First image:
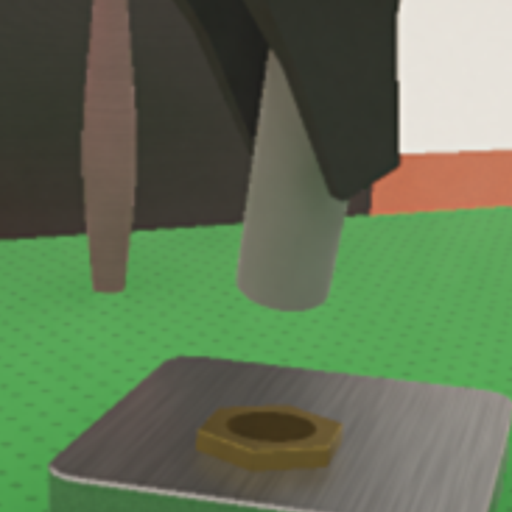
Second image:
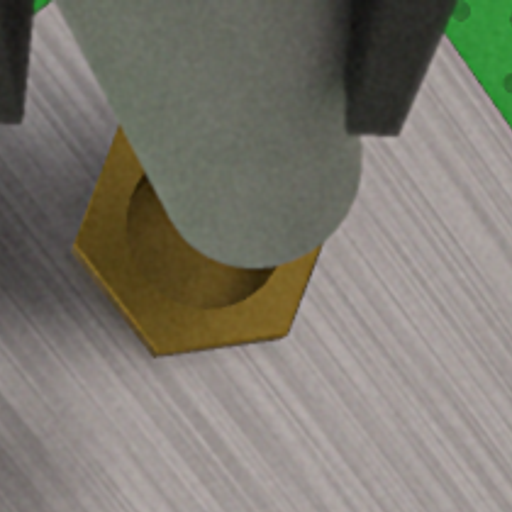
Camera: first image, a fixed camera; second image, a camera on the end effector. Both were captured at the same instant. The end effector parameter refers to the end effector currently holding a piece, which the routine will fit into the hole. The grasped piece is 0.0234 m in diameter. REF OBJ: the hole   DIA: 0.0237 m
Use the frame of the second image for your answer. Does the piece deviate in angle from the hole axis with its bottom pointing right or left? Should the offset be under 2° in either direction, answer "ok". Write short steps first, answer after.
Bottom at (259, 167)
30 mm back along its center line: (224, 41)
If it were straight, that would be at (329, 81)
The difference has a component of 101.2 px left
At about 10.8 px/mm, that's 101.2 / 10.8 = 9.4 mm
Its upper end leans asin(9.4 / 30) = 18° that way, so its bottom points right
Answer: right

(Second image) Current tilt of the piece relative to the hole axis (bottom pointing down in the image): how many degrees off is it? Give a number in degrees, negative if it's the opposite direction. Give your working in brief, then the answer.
Bottom at (259, 167)
30 mm back along its center line: (224, 41)
If it were straight, that would be at (329, 81)
The difference has a component of 42.8 px up in the image
At about 11.39 px/mm, that's 42.8 / 11.39 = 3.8 mm
Its upper end leans asin(3.8 / 30) = 7° that way, so its bottom points down in the image
Answer: +7
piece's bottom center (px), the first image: (282, 284)
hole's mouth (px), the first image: (271, 426)
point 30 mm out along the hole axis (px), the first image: (278, 312)
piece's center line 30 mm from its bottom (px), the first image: (302, 175)
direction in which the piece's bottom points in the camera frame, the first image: [-0.14, 0.71, 0.69]
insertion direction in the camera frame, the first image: [-0.05, 0.91, 0.42]
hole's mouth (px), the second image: (206, 226)
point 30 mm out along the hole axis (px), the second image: (247, 174)
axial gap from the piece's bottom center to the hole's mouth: 36.8 mm
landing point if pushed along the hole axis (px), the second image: (206, 233)
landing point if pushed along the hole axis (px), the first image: (274, 425)

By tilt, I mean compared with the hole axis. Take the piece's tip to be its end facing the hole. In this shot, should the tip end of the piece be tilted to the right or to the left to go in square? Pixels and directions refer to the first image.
It should be tilted to the right.

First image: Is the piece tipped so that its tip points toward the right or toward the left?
Its tip points toward the left.
